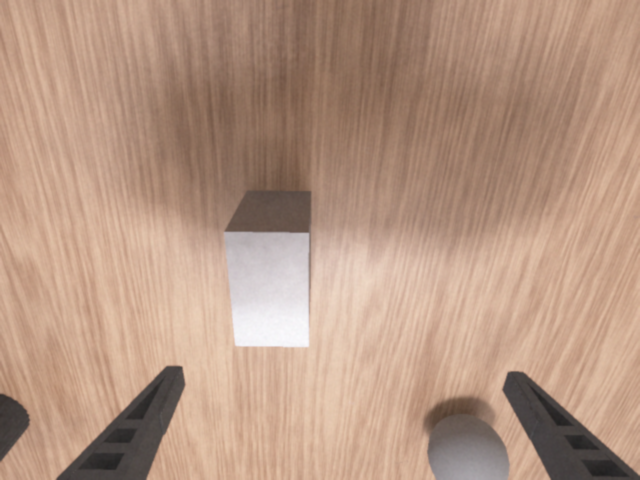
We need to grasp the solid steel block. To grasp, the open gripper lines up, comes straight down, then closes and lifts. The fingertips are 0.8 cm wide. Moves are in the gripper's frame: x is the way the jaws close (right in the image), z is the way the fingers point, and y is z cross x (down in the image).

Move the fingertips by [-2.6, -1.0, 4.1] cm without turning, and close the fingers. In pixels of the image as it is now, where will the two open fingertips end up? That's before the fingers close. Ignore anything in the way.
[148, 278] and [401, 283]

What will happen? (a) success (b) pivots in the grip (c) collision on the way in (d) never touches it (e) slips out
a

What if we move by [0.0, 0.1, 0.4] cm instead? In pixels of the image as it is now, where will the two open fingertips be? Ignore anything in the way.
[188, 368] and [498, 374]

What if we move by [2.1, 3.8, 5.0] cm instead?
[273, 357] and [484, 361]

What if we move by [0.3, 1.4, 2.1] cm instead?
[215, 361] and [480, 365]

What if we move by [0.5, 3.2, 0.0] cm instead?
[211, 444] and [498, 448]
